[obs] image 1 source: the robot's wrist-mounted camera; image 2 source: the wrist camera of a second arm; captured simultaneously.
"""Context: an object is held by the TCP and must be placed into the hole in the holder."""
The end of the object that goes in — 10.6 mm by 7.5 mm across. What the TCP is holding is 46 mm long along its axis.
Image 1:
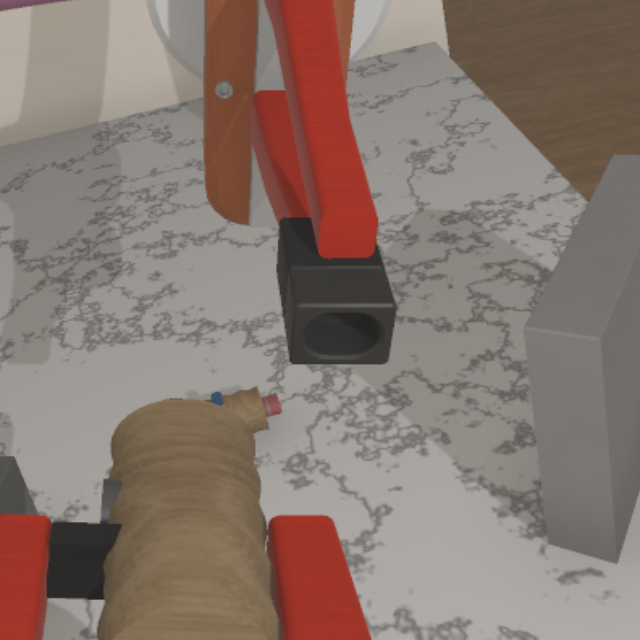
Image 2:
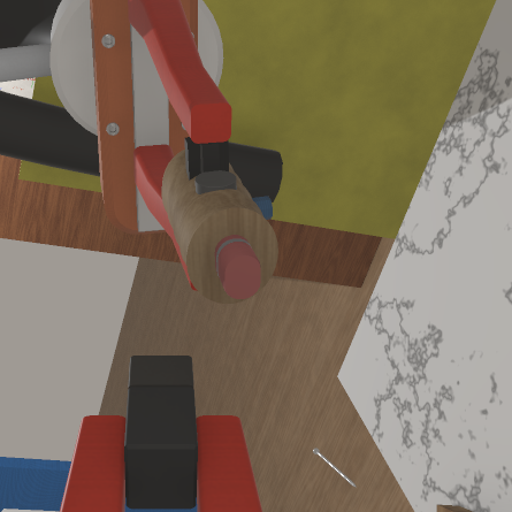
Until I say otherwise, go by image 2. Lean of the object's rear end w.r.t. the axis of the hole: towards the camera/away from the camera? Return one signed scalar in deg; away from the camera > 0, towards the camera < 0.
0
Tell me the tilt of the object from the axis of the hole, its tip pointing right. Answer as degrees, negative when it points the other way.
9
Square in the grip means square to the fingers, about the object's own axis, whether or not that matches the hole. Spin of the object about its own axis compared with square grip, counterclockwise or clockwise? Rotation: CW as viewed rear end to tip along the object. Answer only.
Clockwise
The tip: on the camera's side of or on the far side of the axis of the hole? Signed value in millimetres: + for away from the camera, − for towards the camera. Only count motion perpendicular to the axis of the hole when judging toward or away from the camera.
-23.6
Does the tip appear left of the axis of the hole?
No
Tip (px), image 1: [181, 416]
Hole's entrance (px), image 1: [342, 336]
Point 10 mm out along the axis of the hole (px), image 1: [352, 382]
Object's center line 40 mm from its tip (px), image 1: [188, 622]
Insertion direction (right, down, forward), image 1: [0.02, -0.54, 0.84]
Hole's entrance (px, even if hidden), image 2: [161, 384]
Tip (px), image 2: [242, 277]
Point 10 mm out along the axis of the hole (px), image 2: [161, 352]
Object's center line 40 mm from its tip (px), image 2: [201, 193]
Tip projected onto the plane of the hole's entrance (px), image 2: [243, 282]
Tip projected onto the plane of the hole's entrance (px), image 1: [181, 408]
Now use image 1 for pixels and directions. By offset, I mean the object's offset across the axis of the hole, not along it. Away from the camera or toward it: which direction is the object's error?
Away from the camera.
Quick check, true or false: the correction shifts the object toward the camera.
True
